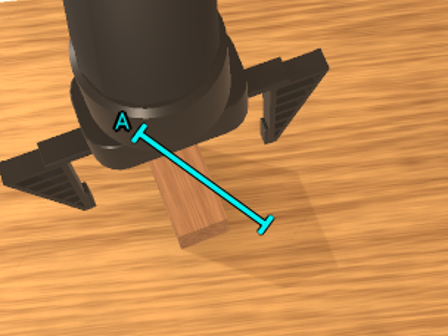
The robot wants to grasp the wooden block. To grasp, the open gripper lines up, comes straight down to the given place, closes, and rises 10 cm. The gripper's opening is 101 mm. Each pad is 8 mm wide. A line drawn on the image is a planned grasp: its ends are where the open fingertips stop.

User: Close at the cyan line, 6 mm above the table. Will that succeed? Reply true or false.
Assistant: false
